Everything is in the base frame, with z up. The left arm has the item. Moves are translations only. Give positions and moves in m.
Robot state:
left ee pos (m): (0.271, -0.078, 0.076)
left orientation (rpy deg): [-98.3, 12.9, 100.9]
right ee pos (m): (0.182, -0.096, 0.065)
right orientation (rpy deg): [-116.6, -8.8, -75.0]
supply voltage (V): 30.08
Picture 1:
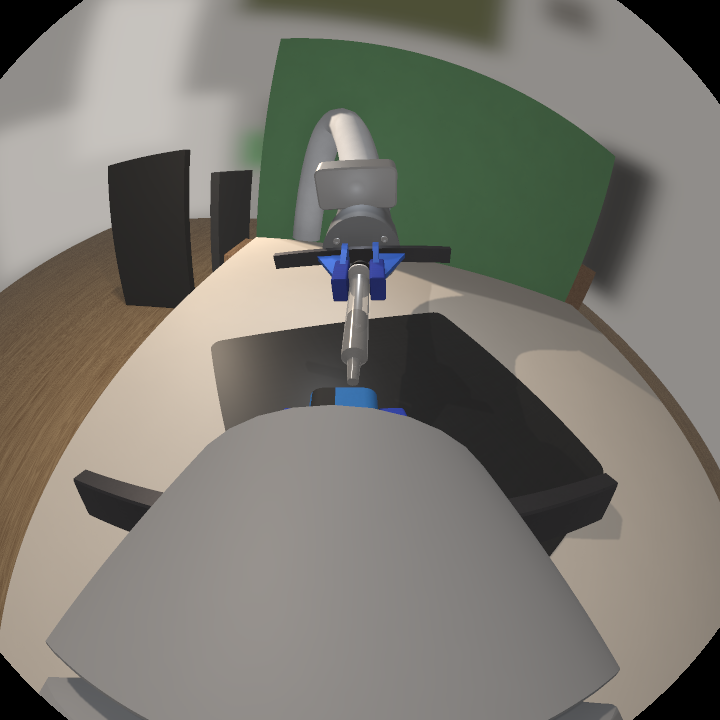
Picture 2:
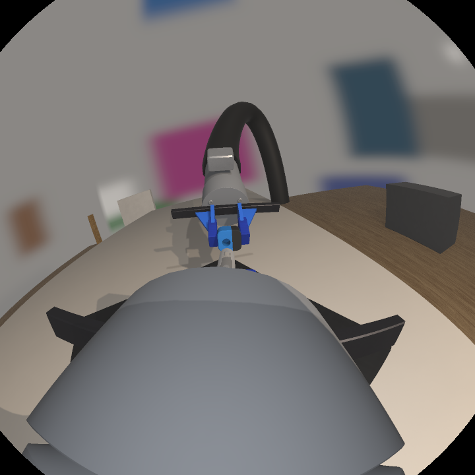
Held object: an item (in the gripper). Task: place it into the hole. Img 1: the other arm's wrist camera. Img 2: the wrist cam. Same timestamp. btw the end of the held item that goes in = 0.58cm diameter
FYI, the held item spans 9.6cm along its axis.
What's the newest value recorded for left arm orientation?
[-98.3, 12.9, 100.9]
